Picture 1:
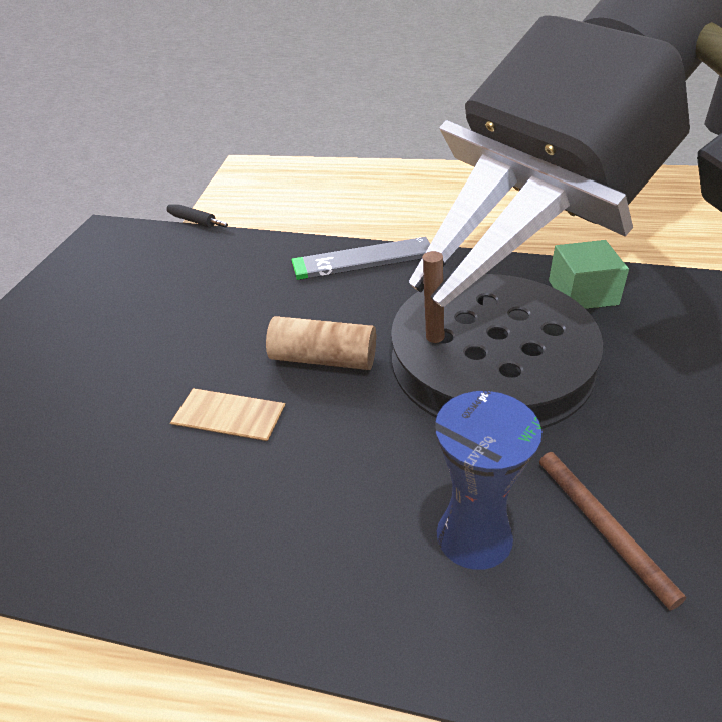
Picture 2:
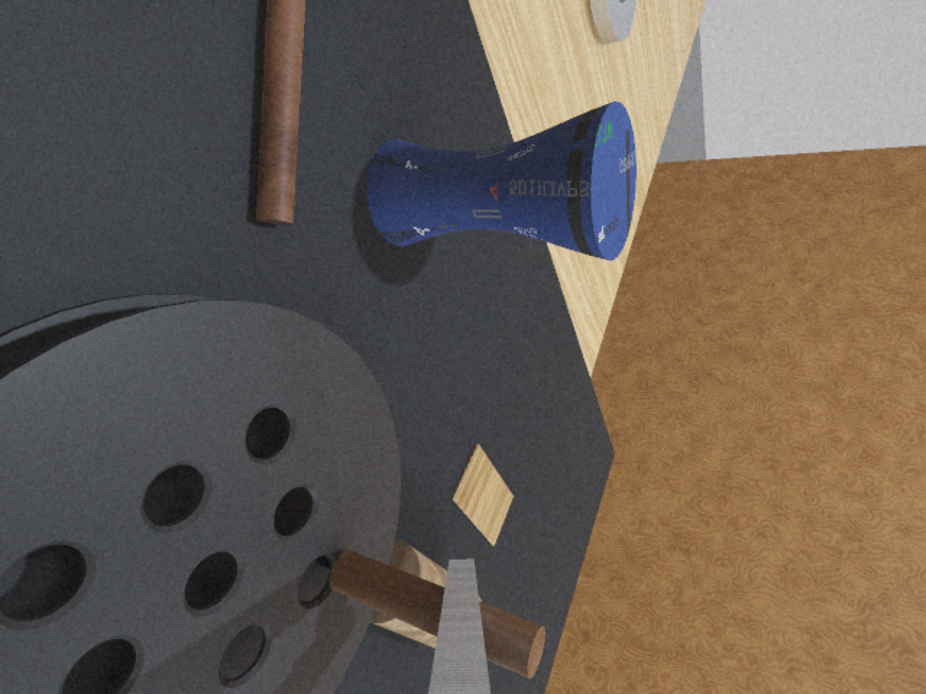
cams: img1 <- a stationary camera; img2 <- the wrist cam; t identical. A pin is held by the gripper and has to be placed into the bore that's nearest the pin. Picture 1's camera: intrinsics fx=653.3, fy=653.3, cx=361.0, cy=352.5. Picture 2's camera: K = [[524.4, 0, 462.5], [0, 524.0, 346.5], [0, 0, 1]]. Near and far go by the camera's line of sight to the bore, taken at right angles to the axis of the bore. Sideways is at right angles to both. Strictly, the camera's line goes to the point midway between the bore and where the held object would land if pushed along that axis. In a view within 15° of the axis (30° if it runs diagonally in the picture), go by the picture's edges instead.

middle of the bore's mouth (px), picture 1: [443, 335]
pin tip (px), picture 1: [435, 336]
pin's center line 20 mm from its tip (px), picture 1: [434, 304]
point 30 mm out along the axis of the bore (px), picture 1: [445, 286]
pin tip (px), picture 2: [343, 570]
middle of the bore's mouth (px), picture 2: [318, 580]
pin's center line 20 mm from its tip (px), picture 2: [415, 600]
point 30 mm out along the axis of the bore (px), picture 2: [428, 634]
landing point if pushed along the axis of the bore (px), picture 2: [336, 567]
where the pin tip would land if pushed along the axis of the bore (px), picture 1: [435, 340]
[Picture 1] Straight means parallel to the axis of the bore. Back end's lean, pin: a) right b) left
b
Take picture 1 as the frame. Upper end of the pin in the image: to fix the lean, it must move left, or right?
right
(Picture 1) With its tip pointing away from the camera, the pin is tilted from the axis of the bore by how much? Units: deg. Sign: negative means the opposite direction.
+1
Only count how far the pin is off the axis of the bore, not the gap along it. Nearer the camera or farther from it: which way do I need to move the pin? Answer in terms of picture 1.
Farther from it.
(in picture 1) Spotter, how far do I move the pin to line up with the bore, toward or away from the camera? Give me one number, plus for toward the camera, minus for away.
-3.7 mm
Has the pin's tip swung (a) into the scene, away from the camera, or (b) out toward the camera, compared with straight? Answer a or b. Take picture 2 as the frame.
b
